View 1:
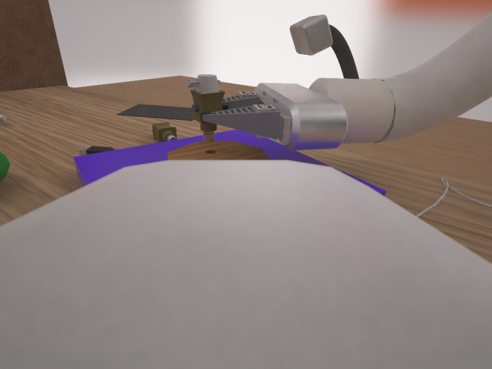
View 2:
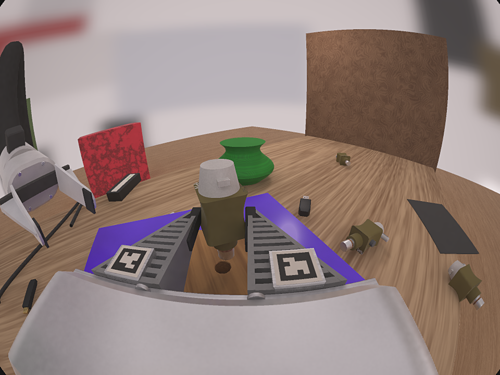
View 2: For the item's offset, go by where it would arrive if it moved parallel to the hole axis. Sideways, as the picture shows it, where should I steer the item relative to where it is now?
Further left

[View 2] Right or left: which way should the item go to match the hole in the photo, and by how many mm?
Left, 3.7 mm
